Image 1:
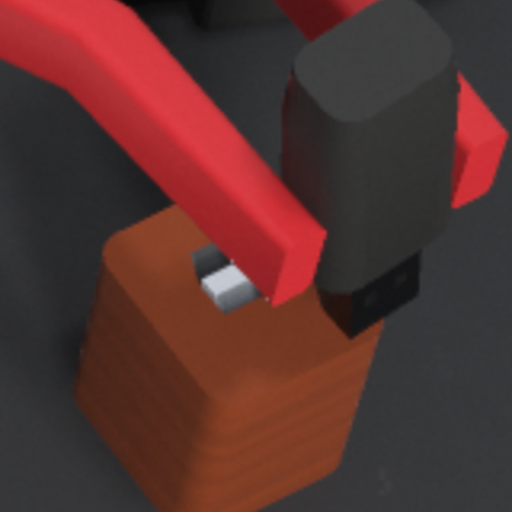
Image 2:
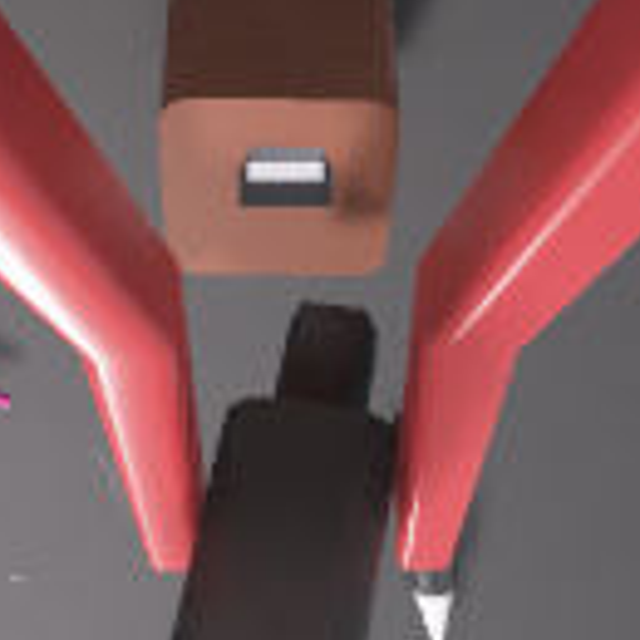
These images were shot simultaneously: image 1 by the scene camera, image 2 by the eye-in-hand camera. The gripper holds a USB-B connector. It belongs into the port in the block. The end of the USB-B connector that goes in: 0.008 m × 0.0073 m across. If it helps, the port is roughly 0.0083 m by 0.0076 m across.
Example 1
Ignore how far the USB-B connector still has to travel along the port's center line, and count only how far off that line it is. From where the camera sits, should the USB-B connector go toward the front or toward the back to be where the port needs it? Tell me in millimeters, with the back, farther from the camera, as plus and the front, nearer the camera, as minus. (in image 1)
+4 mm
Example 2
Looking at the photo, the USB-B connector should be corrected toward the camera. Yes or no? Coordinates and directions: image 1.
No
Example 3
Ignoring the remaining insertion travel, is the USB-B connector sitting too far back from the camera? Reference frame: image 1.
No.
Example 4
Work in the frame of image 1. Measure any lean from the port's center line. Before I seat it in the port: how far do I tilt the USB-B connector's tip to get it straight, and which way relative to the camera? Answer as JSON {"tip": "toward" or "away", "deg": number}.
{"tip": "toward", "deg": 7}
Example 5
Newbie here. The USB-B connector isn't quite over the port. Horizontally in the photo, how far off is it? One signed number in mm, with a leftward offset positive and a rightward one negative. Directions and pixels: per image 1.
-12 mm
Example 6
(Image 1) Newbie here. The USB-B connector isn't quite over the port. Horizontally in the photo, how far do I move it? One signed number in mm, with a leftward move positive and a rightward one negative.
+12 mm
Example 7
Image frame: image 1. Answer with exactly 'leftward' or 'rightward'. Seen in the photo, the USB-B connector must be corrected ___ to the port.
leftward
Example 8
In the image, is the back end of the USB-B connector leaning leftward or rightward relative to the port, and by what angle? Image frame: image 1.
Leftward, 7°
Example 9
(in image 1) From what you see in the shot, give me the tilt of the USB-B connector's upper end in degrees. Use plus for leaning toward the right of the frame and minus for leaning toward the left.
-7°
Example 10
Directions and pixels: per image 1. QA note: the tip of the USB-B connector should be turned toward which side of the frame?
Left
